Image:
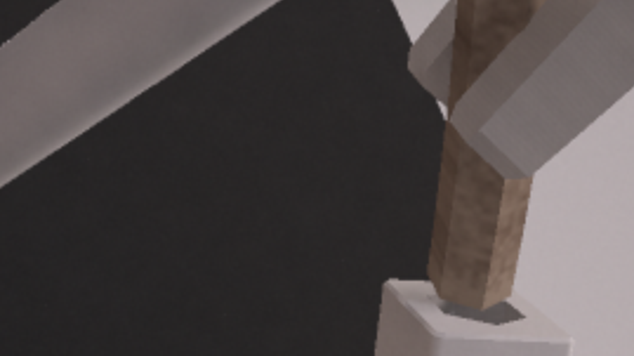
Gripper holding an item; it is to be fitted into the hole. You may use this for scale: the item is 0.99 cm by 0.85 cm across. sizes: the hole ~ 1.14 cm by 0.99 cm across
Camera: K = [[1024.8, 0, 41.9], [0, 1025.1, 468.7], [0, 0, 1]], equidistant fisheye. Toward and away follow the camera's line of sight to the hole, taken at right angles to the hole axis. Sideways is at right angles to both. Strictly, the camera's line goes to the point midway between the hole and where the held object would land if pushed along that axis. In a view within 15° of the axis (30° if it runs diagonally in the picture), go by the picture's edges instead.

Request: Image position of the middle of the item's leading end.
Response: [468, 284]
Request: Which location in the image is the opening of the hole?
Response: [476, 307]
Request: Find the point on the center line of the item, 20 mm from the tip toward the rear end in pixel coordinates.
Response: [493, 121]
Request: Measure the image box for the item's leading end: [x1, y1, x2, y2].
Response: [428, 261, 509, 309]
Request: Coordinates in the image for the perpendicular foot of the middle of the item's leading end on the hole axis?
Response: [478, 293]
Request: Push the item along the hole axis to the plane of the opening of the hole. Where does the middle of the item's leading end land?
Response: [466, 297]
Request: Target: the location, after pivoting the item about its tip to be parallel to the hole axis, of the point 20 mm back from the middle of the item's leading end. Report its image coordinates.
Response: [491, 106]
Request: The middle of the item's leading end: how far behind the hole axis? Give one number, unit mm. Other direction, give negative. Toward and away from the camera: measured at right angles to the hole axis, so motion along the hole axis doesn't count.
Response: 3.1
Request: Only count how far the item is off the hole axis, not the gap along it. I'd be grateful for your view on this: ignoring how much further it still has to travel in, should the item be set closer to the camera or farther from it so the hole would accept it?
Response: closer
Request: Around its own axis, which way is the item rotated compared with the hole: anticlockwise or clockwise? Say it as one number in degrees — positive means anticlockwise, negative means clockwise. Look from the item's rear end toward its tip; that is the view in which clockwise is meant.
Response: -2
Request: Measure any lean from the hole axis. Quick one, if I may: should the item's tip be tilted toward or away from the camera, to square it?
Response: Toward
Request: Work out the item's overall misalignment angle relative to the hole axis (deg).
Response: 18
